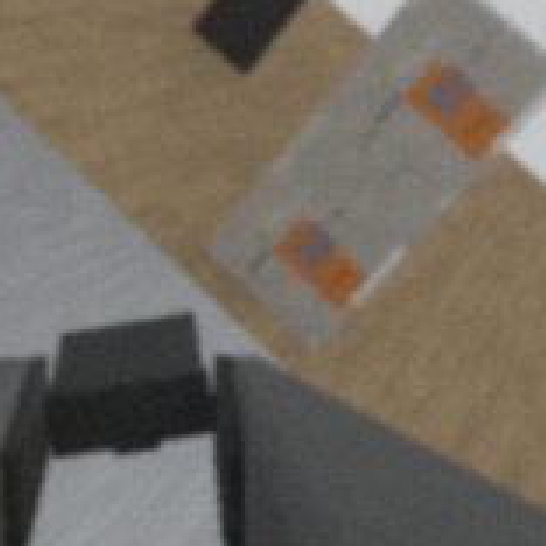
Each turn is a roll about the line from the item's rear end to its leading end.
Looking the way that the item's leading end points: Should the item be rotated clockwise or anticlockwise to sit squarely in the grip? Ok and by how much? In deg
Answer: clockwise, 9°
